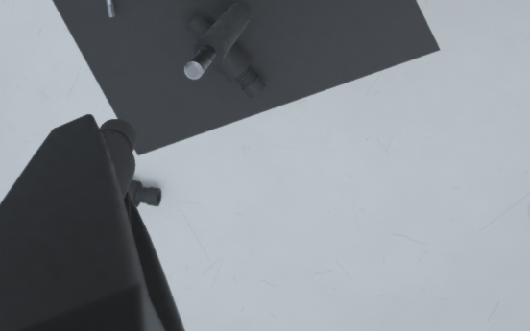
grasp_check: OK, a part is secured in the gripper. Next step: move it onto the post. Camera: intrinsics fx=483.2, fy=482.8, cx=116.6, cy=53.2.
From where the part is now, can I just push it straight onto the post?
No. Tilt the part's back end 9 degrees left, pivoting on its leading end. Shift the part 10.2 mm right and 4.9 mm up in the image. Then guide it straight on.
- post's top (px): (192, 71)
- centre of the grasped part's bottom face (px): (117, 136)
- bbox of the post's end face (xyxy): [186, 65, 198, 77]
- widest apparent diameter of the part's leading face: 40 px
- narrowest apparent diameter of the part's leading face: 35 px
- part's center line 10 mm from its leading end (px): (110, 149)
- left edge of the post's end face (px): (186, 70)
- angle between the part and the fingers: 16 degrees
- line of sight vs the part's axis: 30 degrees
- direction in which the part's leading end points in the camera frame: [0.25, -0.29, 0.93]
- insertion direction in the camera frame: [0.40, -0.29, 0.87]
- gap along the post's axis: 62.8 mm
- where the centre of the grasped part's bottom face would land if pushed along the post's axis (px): (170, 78)
